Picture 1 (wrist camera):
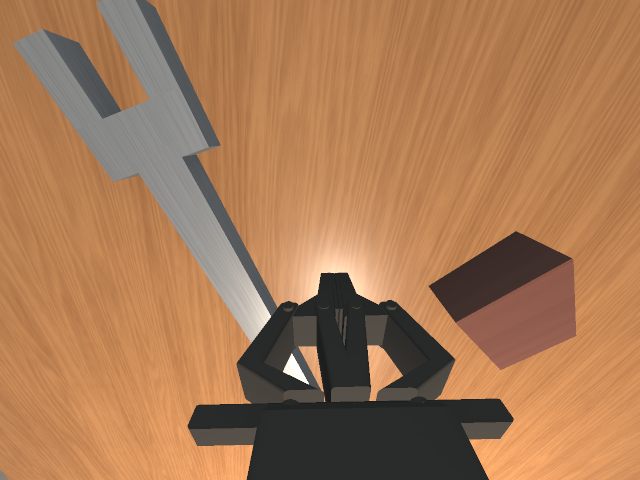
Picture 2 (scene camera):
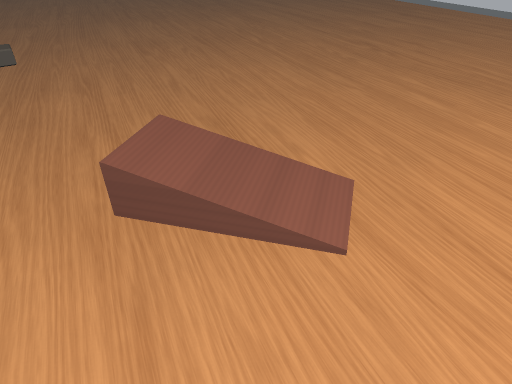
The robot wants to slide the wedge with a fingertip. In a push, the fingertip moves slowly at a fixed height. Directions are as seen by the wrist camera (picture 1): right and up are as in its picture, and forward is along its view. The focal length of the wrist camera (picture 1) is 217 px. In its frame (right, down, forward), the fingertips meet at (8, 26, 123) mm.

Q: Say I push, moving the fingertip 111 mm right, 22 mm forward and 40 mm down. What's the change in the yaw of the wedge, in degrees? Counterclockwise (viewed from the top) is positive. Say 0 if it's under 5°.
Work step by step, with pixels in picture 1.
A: The push goes from (333, 286) to (498, 339).
In picture 1, it goes mostly right.
The center of mass is at (508, 309). Projected to the push's height, it's at (513, 313).
The push's line passes below the center of mass.
Pushing right, below the center of mass, turns it counterclockwise.
Answer: 20

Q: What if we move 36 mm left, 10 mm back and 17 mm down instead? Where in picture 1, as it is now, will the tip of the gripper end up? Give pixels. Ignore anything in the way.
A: (266, 322)

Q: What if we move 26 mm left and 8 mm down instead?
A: (287, 300)

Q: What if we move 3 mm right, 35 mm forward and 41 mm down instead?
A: (335, 332)

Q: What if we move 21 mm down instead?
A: (334, 322)

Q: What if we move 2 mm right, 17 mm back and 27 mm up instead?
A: (340, 238)
